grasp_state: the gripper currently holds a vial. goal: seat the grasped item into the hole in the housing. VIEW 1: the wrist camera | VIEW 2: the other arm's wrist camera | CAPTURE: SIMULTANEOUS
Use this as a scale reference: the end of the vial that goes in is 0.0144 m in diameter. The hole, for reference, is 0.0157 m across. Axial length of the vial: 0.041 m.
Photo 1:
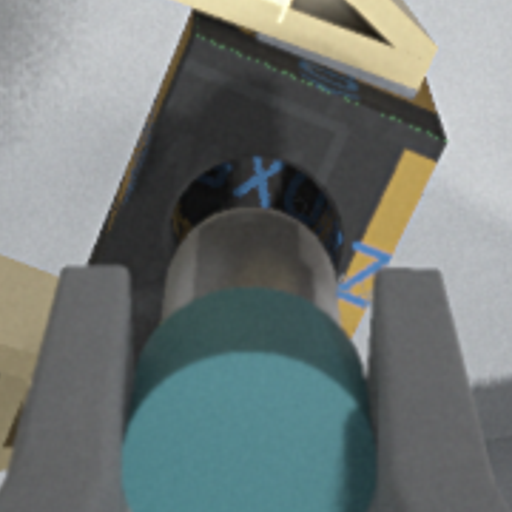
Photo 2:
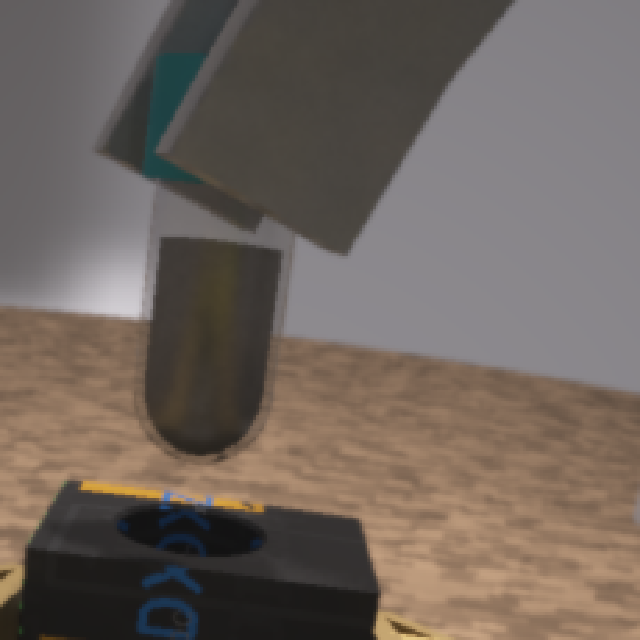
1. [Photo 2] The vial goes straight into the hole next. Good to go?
Yes. It's lined up and straight, so slide it straight in.
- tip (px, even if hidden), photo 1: [251, 264]
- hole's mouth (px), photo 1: [253, 241]
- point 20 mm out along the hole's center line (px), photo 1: [252, 322]
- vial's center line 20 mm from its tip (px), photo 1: [250, 352]
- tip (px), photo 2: [194, 460]
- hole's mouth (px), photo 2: [190, 528]
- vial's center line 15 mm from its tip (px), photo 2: [212, 318]
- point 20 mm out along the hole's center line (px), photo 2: [213, 343]
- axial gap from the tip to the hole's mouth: 8 mm
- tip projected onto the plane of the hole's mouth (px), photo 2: [186, 528]
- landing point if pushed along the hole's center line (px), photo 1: [251, 235]
